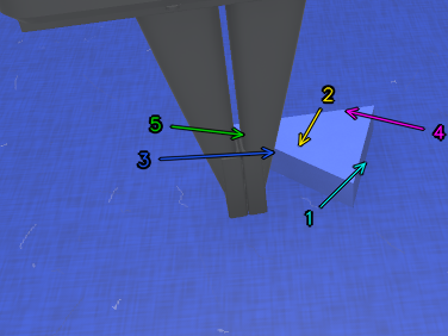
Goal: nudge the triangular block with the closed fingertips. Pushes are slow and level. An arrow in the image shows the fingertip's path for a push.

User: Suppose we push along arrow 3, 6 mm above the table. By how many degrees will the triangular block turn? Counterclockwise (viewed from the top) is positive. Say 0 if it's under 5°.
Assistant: -25
